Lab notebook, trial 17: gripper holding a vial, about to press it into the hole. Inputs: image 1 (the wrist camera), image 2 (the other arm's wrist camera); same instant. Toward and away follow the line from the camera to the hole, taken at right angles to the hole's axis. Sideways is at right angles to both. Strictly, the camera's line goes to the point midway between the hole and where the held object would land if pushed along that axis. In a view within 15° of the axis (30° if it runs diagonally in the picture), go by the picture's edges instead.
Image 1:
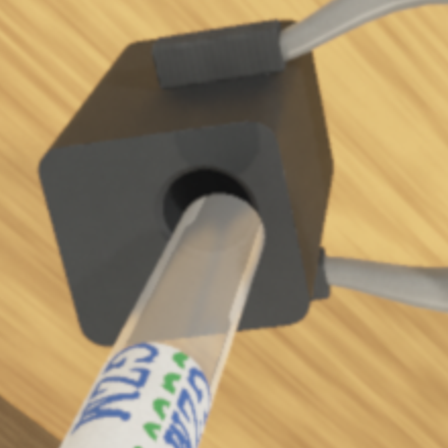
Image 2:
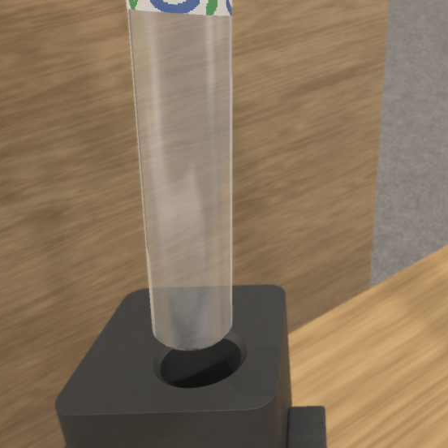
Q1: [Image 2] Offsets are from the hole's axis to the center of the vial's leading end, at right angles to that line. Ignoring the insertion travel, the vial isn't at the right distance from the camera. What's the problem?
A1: It's too close to the camera.
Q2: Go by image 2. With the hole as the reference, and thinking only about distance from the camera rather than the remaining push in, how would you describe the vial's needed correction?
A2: Further from the camera
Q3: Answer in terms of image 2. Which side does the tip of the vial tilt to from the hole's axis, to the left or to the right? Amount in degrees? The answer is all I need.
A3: left, 5 degrees
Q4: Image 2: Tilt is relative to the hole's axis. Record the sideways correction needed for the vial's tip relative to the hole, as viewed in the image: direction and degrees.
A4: Right, 5°
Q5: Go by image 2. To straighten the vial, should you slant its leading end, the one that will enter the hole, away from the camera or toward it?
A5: toward
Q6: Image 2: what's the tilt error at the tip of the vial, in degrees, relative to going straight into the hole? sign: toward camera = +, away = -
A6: -3°
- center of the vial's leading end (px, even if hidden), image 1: (222, 232)
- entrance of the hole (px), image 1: (206, 214)
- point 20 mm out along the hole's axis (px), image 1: (186, 267)
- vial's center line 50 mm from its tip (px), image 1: (163, 371)
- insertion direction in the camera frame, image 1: [0.06, -0.32, 0.95]
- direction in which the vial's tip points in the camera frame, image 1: [0.06, -0.22, 0.97]
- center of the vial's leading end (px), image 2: (193, 328)
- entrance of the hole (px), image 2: (200, 355)
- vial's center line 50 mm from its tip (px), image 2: (182, 59)
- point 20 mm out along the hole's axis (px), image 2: (189, 272)
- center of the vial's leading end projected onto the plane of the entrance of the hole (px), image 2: (199, 371)
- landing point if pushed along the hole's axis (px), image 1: (231, 206)
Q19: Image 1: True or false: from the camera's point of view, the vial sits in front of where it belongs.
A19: True
